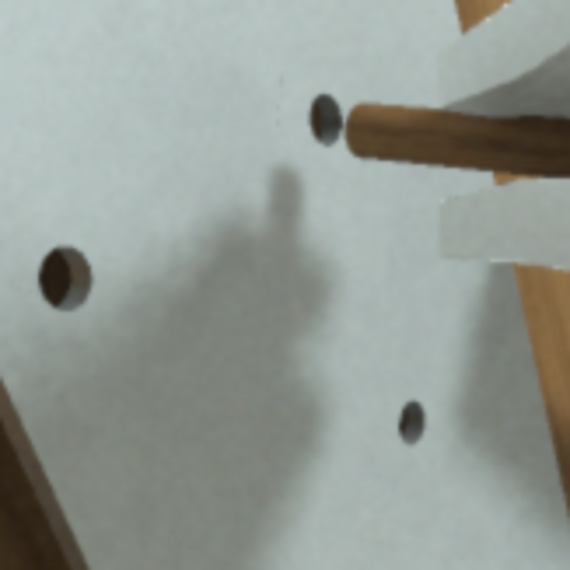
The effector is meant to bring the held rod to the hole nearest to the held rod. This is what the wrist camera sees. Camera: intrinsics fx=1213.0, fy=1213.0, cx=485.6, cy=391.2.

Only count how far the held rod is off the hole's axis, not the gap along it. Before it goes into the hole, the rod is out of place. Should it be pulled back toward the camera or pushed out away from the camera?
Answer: Pushed out

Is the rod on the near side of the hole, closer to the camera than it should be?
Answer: Yes

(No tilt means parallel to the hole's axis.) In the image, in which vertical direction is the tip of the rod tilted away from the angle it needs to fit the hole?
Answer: Up

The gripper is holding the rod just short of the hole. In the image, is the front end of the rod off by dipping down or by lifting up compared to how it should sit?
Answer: up
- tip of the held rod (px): (358, 130)
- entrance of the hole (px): (326, 120)
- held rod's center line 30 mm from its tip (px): (552, 147)
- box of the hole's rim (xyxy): [309, 93, 342, 146]
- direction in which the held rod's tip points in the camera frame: [-0.84, -0.18, 0.52]
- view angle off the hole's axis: 51°

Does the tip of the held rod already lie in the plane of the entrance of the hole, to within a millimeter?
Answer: no
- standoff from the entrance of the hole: 12.3 mm
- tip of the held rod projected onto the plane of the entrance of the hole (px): (287, 133)
